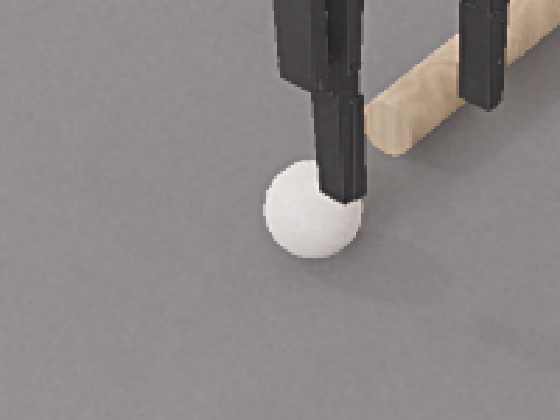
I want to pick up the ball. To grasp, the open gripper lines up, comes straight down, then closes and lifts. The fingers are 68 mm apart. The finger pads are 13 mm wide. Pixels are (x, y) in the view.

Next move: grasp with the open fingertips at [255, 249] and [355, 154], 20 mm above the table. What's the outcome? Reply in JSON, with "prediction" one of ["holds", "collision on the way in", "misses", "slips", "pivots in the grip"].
{"prediction": "holds"}
